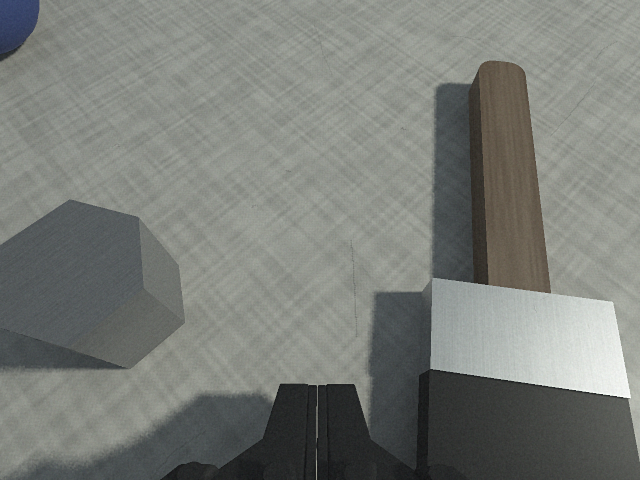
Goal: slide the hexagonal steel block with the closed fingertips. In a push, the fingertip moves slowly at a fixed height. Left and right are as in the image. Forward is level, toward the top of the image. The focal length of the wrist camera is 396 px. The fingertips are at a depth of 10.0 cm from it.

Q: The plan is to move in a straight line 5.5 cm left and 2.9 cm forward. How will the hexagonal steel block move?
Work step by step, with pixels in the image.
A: The push goes from (317, 414) to (122, 303).
In the image, it goes mostly left.
The center of mass is at (101, 289). Projected to the push's height, it's at (106, 292).
The push's line passes through the center of mass.
Pushing left, through the center of mass, slides it with almost no turn.
Answer: It slides along with almost no turn.

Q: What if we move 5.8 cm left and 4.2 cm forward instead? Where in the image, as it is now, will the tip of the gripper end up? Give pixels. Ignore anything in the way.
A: (122, 261)

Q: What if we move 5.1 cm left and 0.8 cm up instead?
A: (96, 413)
